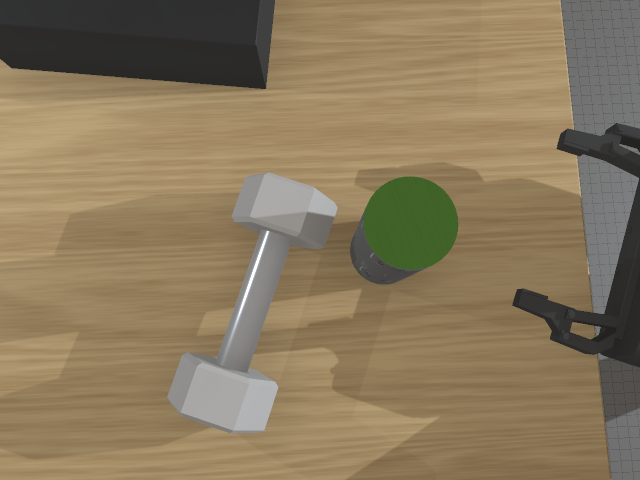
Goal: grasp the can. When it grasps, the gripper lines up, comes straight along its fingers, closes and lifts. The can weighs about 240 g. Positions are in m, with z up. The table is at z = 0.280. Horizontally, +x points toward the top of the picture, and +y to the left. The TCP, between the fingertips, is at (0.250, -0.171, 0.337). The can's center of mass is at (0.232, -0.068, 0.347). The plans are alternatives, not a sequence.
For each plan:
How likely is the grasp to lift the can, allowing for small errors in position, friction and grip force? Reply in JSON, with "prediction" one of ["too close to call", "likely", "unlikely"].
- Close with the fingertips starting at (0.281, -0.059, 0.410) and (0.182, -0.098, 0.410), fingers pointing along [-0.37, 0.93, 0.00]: {"prediction": "too close to call"}
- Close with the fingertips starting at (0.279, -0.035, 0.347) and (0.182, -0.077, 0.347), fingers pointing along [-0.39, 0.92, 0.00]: {"prediction": "likely"}
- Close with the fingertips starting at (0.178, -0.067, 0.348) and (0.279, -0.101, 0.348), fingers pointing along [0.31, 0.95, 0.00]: {"prediction": "unlikely"}
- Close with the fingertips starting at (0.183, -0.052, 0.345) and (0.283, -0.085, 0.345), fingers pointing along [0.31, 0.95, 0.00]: {"prediction": "likely"}
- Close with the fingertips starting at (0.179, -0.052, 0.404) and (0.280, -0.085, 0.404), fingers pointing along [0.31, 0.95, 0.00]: {"prediction": "likely"}
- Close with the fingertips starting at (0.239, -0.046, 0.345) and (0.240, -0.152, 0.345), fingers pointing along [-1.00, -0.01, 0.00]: {"prediction": "unlikely"}
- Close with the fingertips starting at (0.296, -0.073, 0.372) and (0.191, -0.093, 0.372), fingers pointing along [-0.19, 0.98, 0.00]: {"prediction": "unlikely"}
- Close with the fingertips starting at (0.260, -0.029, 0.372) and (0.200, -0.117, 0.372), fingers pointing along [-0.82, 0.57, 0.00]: {"prediction": "likely"}
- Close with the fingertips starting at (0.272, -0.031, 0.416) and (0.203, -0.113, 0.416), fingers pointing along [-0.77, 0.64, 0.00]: {"prediction": "likely"}
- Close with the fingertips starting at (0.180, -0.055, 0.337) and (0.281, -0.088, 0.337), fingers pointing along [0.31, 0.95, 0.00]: {"prediction": "likely"}
